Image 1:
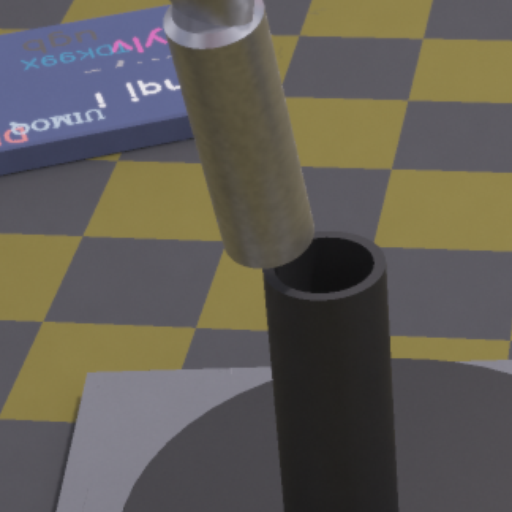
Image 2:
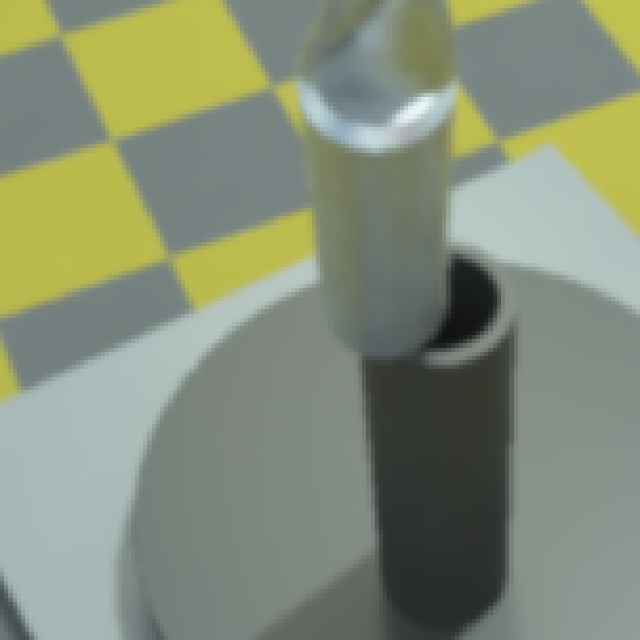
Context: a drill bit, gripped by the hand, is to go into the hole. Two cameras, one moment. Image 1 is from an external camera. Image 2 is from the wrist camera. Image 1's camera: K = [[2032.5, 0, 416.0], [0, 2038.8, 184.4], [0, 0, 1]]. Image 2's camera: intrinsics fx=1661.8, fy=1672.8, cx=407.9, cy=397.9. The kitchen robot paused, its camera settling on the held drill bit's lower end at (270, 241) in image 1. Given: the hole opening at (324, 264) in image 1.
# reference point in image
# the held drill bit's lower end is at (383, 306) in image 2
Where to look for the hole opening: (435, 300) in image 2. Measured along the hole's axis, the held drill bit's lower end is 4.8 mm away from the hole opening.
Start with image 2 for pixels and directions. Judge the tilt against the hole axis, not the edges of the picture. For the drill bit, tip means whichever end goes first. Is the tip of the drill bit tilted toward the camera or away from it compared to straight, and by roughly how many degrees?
Away from the camera, 13°
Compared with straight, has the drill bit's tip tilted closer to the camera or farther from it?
Farther from the camera.
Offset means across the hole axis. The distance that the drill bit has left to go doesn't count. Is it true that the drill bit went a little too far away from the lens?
No
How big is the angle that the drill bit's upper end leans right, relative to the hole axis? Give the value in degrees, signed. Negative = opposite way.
1
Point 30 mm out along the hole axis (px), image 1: (310, 62)
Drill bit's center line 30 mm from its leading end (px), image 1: (226, 66)
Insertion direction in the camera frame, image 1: [0.03, 0.85, 0.52]
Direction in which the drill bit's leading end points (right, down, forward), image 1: [0.12, 0.71, 0.69]
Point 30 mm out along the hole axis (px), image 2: (428, 74)
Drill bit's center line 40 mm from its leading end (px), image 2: (376, 66)
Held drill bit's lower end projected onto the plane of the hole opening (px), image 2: (385, 337)
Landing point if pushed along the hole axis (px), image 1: (273, 272)
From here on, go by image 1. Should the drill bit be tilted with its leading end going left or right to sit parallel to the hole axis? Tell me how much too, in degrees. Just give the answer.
Left, 6 degrees
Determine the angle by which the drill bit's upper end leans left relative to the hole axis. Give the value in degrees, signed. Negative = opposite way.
6
